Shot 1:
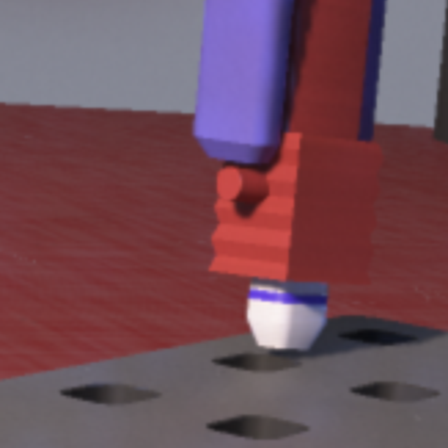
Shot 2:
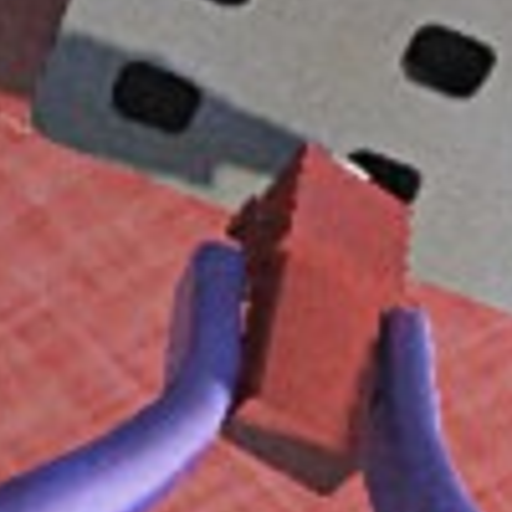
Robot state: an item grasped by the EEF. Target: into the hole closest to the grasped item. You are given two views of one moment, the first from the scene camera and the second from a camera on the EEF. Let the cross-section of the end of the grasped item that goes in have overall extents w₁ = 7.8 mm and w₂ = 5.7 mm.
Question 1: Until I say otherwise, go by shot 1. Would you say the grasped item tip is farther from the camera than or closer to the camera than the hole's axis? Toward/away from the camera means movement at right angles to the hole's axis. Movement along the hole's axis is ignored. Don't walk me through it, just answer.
farther
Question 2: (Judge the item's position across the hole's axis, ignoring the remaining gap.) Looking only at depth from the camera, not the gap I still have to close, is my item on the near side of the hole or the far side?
It's on the far side.
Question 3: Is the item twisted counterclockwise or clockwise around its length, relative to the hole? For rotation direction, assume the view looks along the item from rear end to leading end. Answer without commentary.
clockwise
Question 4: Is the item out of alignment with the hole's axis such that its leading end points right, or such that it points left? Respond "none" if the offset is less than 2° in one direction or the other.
none
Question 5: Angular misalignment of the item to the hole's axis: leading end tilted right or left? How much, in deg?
0°
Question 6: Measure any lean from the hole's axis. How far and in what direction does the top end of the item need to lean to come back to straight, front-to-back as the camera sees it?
6° toward the camera
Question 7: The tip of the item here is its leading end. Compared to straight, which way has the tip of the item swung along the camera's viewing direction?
Toward the camera
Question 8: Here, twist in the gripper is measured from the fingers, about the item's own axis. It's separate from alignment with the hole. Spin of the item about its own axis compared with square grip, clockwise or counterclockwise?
clockwise
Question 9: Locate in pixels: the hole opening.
[257, 362]
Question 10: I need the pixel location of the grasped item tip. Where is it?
[283, 346]
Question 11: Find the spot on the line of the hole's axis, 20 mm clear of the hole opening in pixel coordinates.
[276, 165]
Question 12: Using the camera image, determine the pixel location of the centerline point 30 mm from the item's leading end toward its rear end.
[312, 54]
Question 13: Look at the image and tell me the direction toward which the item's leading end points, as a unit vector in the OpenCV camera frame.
[-0.10, 1.00, 0.01]
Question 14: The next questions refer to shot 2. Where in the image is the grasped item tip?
[338, 173]
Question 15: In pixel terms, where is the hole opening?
[377, 184]
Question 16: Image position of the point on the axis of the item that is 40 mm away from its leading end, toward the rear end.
[294, 427]
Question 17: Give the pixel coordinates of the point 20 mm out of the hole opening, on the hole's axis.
[384, 296]
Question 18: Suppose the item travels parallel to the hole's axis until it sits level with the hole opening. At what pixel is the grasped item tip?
[337, 167]
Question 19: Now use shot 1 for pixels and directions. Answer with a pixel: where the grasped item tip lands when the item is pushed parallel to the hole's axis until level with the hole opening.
[282, 357]
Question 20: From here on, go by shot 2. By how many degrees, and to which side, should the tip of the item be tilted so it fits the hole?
6° to the left
